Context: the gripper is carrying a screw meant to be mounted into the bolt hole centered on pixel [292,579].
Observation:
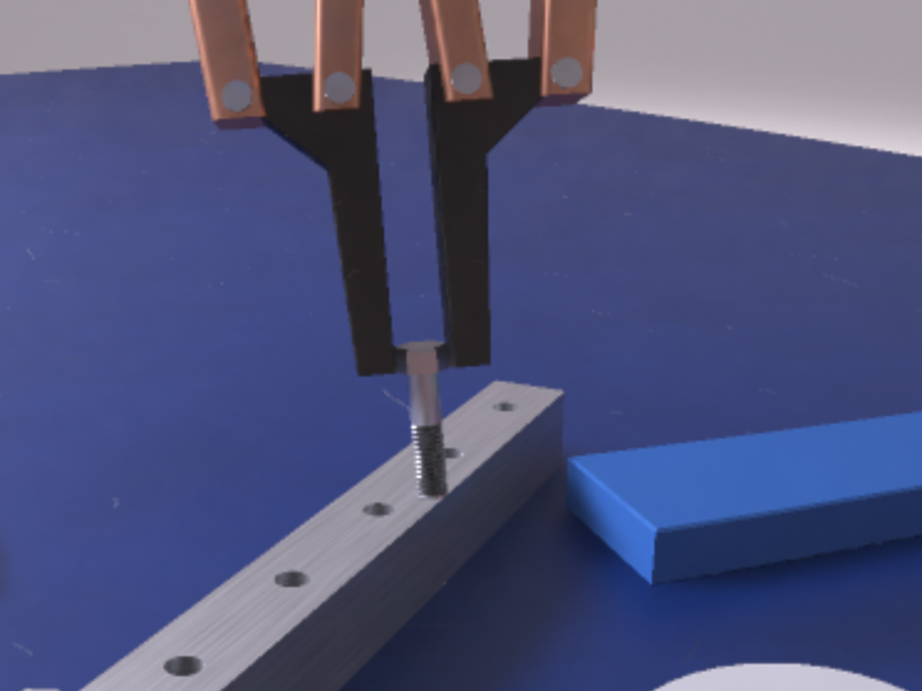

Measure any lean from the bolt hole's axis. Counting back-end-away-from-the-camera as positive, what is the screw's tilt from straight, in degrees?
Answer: 8 degrees
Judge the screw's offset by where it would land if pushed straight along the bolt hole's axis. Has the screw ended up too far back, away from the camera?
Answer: Yes
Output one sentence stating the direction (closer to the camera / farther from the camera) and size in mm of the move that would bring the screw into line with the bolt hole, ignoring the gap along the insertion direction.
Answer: Move it 8.0 mm closer to the camera.
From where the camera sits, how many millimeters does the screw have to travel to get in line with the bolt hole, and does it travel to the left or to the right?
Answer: 21.9 mm, to the left
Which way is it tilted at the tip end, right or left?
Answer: right
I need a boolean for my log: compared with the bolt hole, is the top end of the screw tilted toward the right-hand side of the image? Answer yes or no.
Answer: no
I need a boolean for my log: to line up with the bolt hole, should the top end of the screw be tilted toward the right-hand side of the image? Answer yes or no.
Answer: yes
